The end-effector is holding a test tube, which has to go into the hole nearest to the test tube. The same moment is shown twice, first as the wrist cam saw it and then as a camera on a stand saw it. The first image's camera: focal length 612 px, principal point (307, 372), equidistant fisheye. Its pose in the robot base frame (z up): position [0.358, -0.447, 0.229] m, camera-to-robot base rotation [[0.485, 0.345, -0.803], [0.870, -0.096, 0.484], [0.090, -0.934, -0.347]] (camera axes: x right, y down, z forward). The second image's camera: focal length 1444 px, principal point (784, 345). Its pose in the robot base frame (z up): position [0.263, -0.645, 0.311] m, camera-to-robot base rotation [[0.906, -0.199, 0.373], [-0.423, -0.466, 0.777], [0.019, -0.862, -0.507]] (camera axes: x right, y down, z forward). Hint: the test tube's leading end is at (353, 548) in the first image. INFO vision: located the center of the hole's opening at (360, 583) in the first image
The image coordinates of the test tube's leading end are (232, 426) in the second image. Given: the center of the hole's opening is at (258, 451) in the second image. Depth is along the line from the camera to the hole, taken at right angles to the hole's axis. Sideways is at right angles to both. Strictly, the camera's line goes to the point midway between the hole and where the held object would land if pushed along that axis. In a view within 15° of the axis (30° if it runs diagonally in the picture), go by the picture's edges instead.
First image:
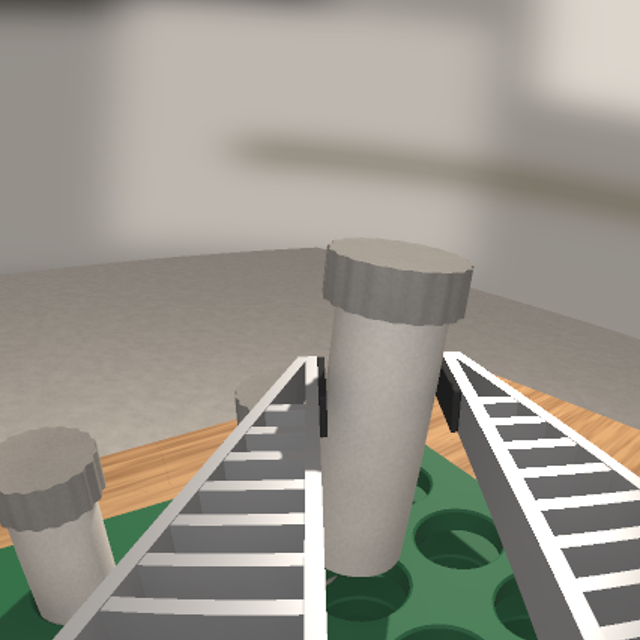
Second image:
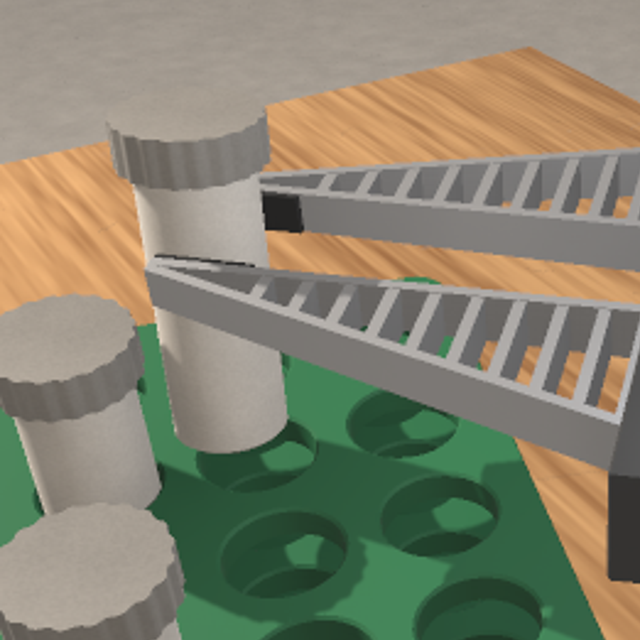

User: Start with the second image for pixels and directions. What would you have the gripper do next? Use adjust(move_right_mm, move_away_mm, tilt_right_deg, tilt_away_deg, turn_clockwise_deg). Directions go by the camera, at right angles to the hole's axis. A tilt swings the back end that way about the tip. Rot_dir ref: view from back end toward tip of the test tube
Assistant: adjust(3.9, -0.3, -3, -7, 0)
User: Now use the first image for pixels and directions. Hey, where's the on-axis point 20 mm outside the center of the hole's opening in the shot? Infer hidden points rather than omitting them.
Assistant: (361, 516)
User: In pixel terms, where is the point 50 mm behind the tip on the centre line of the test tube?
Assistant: (387, 344)
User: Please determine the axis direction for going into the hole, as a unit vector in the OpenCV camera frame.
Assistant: [0.03, 0.91, 0.41]
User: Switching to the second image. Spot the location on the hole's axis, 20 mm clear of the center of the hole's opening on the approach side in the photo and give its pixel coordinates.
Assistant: (243, 377)
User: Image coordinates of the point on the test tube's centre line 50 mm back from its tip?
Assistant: (199, 203)
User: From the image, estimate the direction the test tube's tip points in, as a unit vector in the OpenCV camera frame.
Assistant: [-0.07, 0.86, 0.50]
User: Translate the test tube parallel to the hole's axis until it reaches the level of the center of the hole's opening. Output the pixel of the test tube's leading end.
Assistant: (238, 454)
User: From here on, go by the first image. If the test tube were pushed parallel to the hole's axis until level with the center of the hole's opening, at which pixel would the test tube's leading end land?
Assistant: (352, 573)
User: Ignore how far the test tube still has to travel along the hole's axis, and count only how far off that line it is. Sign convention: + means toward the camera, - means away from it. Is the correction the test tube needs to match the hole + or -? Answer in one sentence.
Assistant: The correction is +.
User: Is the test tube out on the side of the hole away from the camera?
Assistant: Yes
